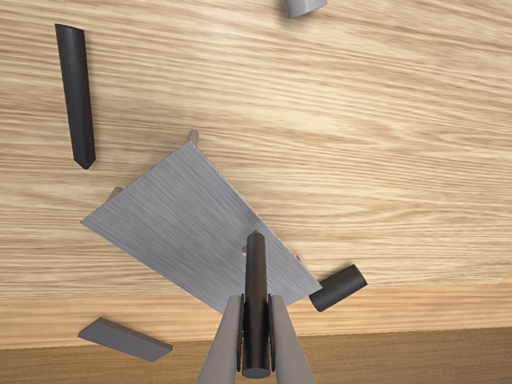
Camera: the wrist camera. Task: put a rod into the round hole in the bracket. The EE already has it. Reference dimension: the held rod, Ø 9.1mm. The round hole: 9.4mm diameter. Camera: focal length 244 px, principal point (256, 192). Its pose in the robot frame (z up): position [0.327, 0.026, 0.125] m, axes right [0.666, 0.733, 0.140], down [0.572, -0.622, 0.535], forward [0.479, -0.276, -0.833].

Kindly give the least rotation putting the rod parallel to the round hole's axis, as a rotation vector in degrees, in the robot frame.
[-8, 3, 0]
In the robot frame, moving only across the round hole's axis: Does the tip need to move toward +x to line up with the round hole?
yes
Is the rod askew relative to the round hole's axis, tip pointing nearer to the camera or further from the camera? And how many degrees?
nearer, 2°
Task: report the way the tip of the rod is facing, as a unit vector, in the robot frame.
[0.05, 0.14, -0.99]
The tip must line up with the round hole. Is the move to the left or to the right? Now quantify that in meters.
left, 0.0045 m
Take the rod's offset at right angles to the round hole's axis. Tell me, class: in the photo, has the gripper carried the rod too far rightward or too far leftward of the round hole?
It has carried it too far rightward.
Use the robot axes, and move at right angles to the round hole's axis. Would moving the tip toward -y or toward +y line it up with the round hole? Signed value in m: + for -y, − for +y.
0.0124
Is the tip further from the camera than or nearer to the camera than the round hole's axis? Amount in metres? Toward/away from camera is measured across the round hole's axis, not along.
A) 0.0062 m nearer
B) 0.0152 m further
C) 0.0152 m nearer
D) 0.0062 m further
C
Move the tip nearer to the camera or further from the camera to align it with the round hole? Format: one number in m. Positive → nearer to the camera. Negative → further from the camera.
-0.0152
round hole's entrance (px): (250, 249)
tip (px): (256, 231)
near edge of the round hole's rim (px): (249, 243)
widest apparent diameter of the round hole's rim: 17 px
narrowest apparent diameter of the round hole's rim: 12 px
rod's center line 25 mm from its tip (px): (256, 273)
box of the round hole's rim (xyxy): [242, 243, 259, 255]
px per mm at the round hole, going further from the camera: 1.3
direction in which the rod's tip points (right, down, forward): [0.00, -0.59, 0.81]
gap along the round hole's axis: 0.0028 m
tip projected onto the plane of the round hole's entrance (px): (255, 227)
